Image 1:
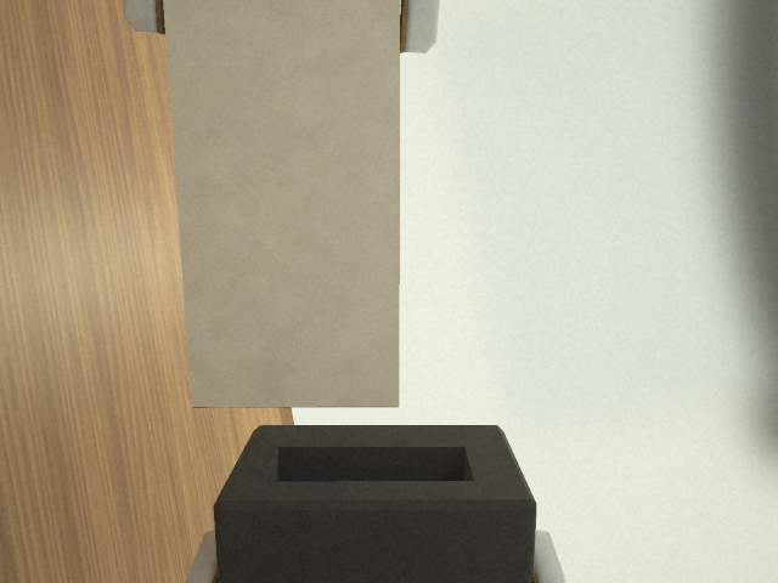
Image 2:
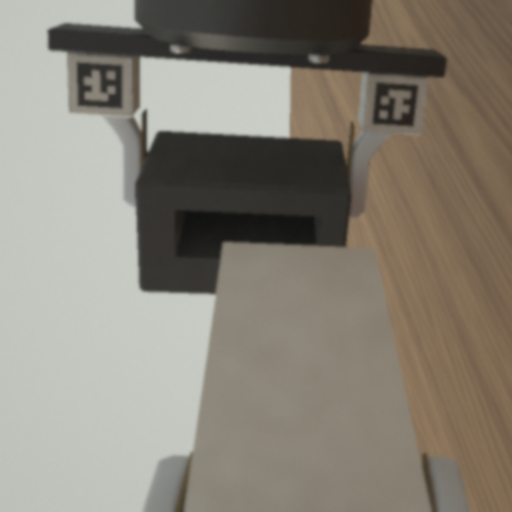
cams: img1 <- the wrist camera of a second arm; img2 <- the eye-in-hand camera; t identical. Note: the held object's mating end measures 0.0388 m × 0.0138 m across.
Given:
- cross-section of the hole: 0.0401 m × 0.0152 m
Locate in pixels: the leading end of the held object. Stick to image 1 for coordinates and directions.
x=300, y=395
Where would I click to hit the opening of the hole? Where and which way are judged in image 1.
x=370, y=463
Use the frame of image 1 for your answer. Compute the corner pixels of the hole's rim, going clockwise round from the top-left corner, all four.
x=277, y=447, x=464, y=446, x=474, y=480, x=263, y=481
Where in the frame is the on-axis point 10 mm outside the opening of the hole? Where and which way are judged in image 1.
x=369, y=416
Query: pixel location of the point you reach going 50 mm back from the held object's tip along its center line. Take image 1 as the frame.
x=292, y=133
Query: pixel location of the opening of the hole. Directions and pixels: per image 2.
x=248, y=236
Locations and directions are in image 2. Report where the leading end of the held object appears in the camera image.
x=298, y=267
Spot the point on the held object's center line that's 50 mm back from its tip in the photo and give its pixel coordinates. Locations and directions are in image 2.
x=302, y=406
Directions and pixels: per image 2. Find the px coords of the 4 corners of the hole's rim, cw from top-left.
x=174, y=209, x=322, y=216, x=318, y=262, x=174, y=257
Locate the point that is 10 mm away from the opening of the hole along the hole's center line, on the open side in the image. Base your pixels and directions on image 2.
x=246, y=256
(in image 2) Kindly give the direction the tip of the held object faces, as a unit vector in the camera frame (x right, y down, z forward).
[-0.06, -0.45, 0.89]
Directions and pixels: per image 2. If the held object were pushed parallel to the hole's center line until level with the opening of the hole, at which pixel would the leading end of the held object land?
x=297, y=239
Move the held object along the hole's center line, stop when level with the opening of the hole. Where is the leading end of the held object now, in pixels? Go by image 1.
x=302, y=463
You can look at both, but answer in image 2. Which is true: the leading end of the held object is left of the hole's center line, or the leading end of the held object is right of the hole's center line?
Right
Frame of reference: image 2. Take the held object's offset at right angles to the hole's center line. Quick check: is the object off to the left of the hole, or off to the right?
It's off to the right.
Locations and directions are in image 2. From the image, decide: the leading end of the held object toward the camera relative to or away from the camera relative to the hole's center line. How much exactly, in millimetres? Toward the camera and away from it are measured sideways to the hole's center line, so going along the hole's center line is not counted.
Away, 0.4 mm
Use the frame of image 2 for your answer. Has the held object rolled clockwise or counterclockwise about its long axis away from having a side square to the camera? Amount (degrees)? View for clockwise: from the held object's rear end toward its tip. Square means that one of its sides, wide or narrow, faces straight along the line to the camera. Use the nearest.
Clockwise, 5°
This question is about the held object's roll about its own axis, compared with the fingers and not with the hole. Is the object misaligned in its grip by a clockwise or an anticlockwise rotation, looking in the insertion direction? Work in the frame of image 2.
Clockwise
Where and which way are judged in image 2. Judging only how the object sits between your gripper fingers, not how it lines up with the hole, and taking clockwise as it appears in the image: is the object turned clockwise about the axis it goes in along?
Yes
